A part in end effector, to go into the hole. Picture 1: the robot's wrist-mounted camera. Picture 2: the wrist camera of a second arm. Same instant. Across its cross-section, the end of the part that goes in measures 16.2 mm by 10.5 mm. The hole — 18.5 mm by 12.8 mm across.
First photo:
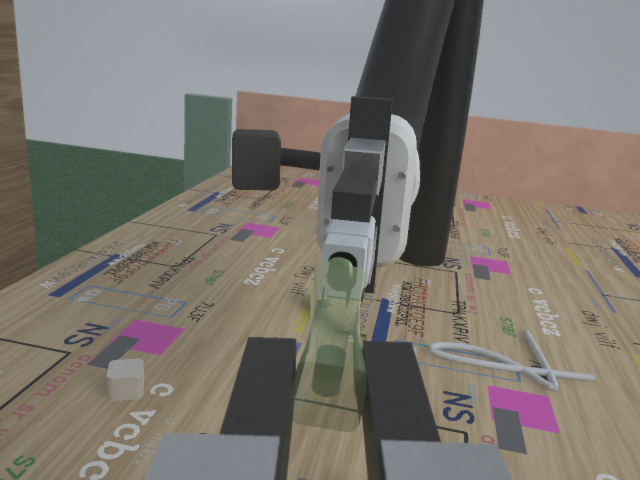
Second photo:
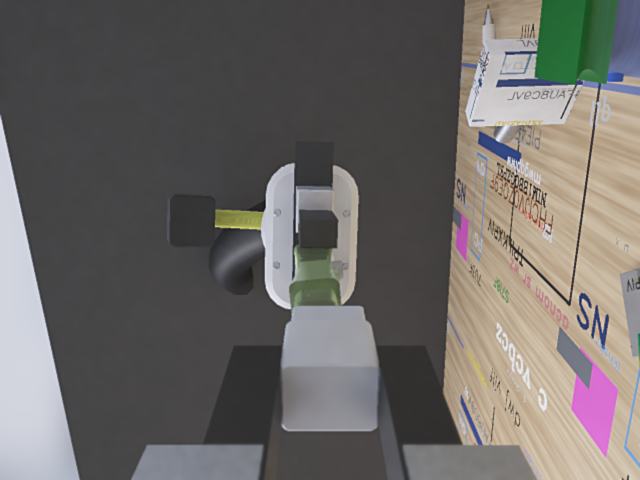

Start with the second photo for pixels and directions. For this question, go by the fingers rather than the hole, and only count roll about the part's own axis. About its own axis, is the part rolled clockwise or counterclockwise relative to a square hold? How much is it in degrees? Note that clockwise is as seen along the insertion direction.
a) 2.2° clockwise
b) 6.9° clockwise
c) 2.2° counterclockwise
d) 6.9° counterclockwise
b

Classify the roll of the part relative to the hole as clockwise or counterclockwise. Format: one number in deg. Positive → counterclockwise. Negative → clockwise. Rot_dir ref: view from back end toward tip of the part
-5.3

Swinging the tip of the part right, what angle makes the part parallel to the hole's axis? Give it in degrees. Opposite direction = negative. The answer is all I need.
-0.9

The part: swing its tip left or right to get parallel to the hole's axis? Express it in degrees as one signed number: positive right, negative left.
-0.9

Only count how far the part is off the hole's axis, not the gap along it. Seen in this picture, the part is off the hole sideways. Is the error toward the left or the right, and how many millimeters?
Toward the left, 4 mm

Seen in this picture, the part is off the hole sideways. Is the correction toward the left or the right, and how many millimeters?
Toward the right, 4 mm

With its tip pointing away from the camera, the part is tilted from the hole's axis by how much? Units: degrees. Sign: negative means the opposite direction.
-5.5

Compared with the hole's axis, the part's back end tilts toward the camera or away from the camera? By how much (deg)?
away, 5.5°

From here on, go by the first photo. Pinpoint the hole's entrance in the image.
(342, 271)

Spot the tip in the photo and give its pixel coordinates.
(338, 275)

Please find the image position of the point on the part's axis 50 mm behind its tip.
(333, 337)

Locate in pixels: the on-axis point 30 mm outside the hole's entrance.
(332, 302)

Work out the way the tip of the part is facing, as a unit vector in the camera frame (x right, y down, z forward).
[0.06, -0.33, 0.94]

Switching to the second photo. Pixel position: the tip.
(316, 313)

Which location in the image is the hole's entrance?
(327, 330)

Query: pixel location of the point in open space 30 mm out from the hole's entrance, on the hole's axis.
(326, 296)

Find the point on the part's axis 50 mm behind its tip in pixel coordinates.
(315, 277)

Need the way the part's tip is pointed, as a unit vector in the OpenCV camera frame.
[0.02, 0.20, -0.98]

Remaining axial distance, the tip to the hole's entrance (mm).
14 mm

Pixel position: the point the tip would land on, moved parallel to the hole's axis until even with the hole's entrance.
(315, 330)

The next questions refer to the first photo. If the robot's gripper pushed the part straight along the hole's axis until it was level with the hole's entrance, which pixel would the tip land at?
(342, 262)
